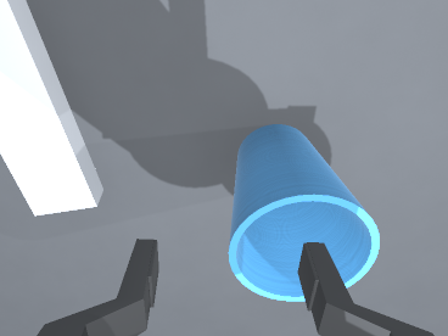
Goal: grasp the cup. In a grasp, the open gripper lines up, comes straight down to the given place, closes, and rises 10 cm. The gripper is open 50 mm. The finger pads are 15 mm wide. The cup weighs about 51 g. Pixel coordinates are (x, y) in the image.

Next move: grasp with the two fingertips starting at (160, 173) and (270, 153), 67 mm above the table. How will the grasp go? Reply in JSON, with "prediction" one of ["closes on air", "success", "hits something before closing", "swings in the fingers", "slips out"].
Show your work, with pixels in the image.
Way in: clear.
Between the pads: nothing. They close 6 mm to the side of it.
Answer: {"prediction": "closes on air"}
